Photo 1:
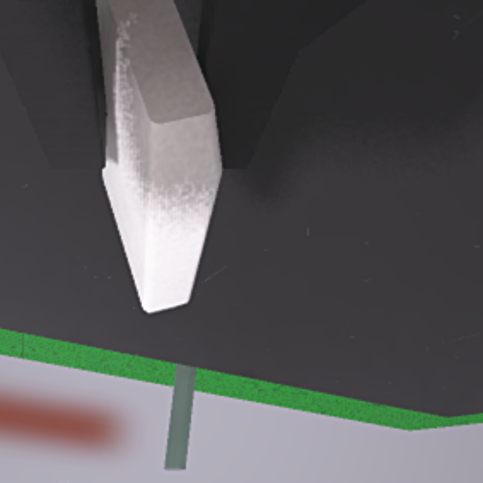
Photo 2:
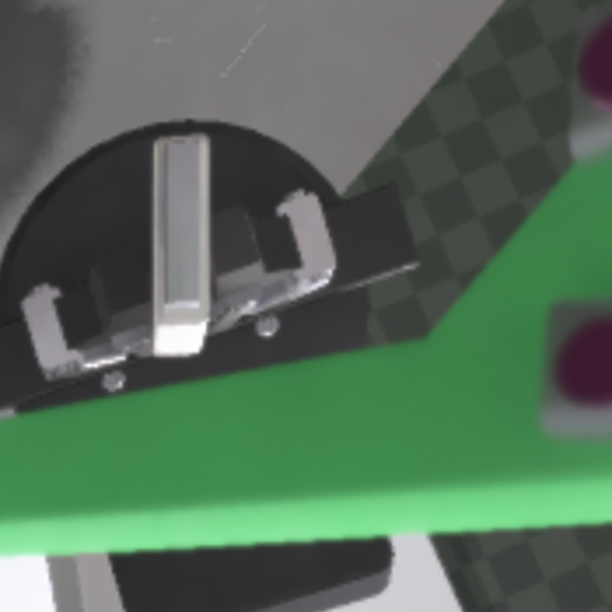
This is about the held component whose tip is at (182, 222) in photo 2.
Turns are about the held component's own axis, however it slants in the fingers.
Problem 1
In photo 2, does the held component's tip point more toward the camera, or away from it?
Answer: Toward

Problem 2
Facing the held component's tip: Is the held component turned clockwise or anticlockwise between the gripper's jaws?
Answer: Clockwise
